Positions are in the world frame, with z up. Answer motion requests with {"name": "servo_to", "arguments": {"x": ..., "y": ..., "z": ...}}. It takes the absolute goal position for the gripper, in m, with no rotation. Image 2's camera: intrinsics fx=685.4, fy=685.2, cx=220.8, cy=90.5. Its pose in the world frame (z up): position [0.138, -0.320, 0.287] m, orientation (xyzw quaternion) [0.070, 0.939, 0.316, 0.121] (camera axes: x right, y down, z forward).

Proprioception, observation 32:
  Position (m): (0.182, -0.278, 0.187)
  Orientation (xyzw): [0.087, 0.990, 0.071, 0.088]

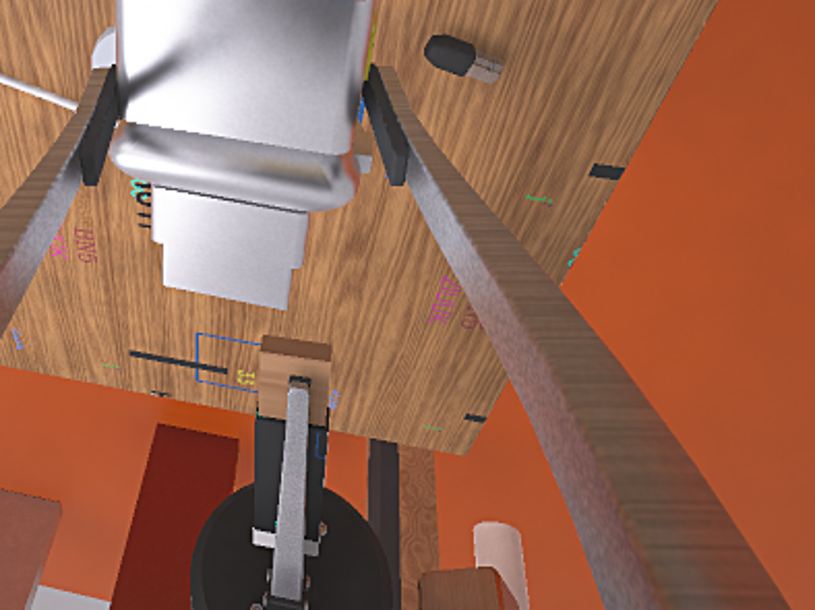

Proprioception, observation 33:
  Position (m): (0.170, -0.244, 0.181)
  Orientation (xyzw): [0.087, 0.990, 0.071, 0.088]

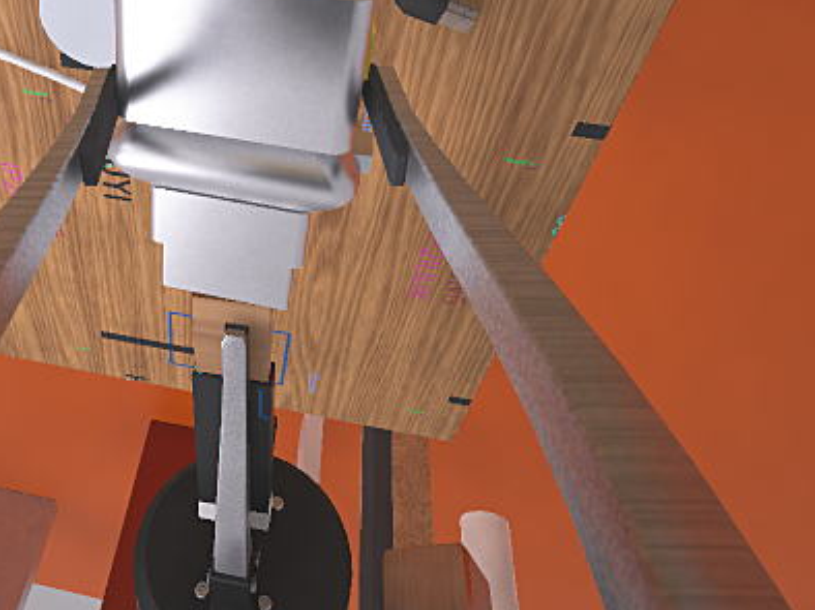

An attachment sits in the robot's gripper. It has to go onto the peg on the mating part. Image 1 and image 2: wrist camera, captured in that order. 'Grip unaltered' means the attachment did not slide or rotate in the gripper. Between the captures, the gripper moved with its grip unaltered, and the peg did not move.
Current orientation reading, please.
[0.087, 0.990, 0.071, 0.088]

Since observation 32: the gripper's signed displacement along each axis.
(-0.012, 0.034, -0.006)

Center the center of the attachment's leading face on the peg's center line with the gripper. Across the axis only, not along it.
{"name": "servo_to", "arguments": {"x": 0.174, "y": -0.241, "z": 0.159}}
